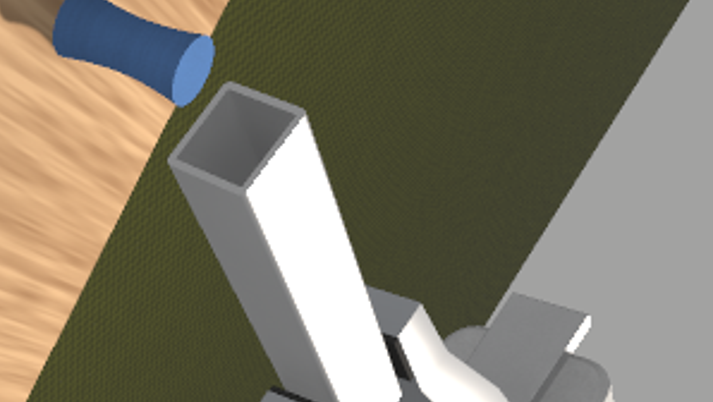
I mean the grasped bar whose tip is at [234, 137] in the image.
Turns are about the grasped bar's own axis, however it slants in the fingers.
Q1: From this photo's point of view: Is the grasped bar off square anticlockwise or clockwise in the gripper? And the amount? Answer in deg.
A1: clockwise, 5°
